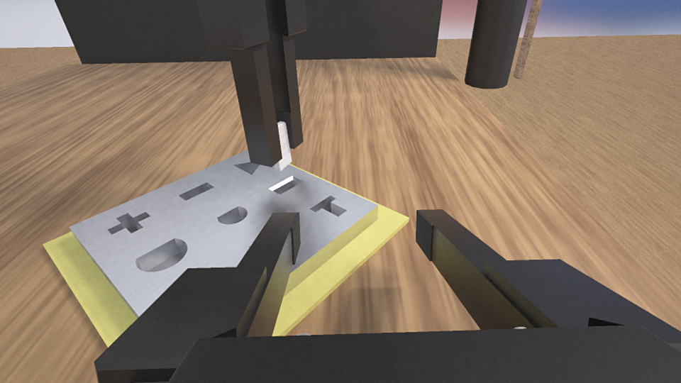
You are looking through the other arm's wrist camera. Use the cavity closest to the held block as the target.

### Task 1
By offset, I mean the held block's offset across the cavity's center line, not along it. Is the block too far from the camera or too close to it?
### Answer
Too far from the camera, by 12.6 mm.
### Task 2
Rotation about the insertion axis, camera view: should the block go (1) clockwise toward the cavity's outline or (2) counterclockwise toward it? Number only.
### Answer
1
